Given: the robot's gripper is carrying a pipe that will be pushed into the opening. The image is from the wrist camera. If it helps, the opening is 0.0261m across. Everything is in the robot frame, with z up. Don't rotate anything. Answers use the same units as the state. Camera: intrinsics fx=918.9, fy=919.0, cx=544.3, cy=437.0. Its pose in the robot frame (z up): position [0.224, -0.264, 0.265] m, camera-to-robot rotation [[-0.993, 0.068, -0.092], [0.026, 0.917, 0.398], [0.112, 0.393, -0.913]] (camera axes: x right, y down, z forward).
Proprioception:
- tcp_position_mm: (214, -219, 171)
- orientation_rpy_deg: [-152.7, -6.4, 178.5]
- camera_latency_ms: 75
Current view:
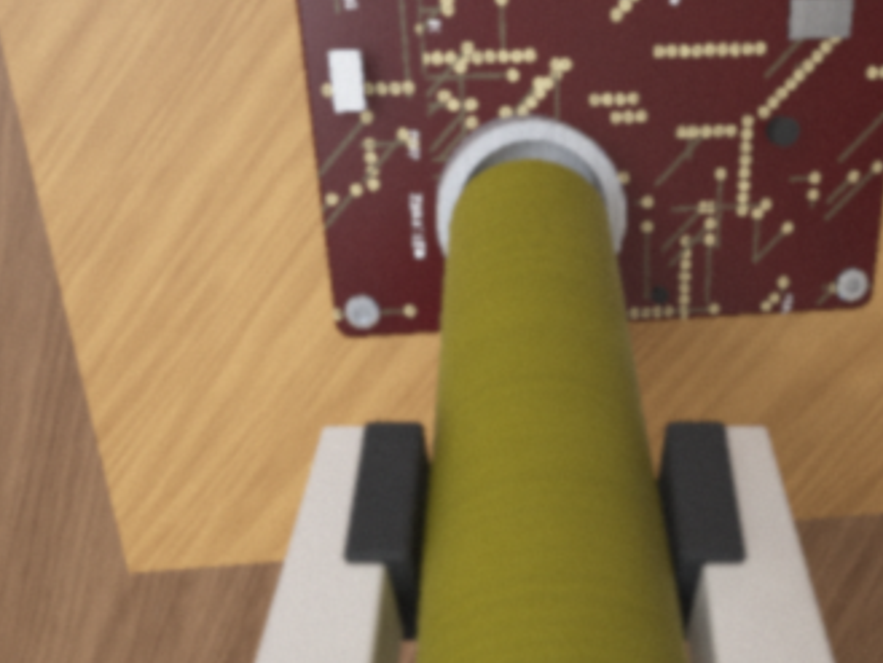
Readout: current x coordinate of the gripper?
214
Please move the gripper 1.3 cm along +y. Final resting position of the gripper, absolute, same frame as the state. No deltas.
(214, -206, 171)
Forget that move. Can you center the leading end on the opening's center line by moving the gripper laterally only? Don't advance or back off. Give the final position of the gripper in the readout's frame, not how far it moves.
(212, -219, 171)
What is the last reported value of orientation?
[-152.7, -6.4, 178.5]
